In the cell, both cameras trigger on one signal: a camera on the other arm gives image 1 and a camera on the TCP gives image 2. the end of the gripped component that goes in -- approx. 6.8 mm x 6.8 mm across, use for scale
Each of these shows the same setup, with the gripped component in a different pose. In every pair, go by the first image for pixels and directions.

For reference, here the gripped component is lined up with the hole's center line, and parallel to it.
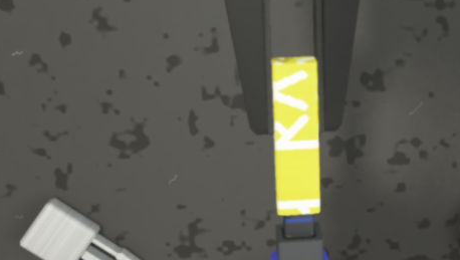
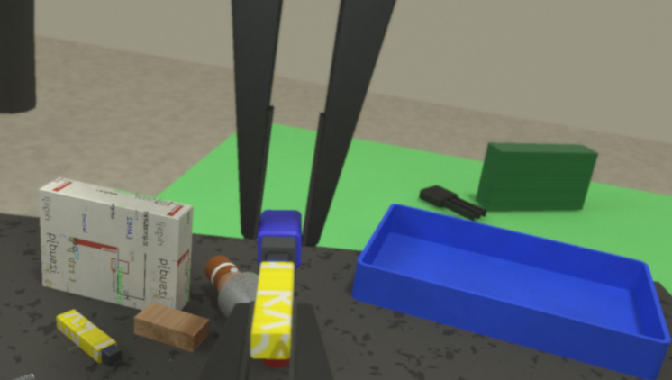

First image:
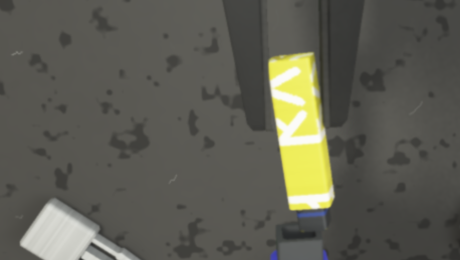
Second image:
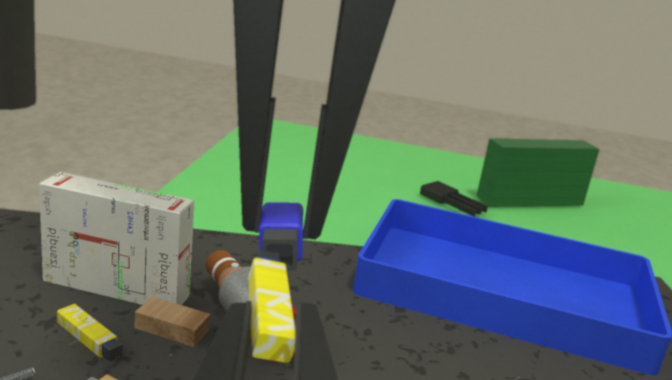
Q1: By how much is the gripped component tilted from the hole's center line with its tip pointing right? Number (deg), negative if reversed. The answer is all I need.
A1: 7
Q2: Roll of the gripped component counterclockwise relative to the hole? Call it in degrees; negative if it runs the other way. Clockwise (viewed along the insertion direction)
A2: -16
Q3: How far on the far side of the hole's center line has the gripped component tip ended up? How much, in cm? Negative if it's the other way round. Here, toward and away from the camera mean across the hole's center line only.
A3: 0.19
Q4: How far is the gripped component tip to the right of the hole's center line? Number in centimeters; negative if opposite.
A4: 0.41
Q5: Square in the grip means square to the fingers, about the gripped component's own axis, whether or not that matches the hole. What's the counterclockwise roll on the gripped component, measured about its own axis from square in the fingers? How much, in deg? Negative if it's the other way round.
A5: -16
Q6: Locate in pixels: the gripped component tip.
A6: [315, 226]
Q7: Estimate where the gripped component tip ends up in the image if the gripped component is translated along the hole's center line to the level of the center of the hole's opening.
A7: [315, 228]

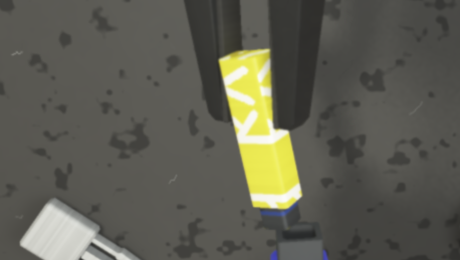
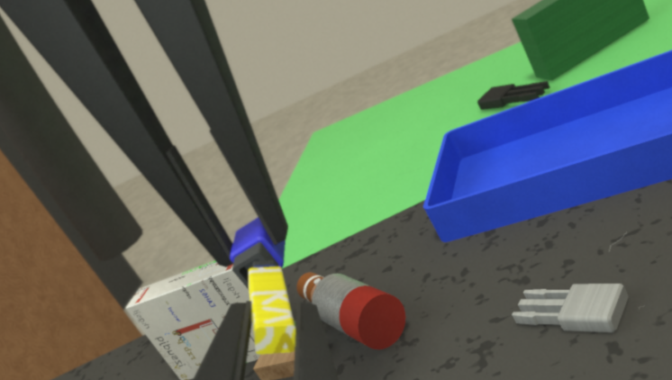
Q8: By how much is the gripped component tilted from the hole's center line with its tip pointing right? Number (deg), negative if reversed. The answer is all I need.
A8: 10
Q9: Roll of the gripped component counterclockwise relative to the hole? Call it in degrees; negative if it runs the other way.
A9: -35
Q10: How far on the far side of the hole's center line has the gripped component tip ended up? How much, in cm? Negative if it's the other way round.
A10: -0.05
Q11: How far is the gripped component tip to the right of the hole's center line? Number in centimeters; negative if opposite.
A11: -0.37
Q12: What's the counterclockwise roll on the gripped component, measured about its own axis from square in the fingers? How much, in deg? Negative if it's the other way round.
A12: 0
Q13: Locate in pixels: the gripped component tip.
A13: [282, 223]
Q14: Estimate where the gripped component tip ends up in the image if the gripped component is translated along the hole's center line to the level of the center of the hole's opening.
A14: [283, 233]
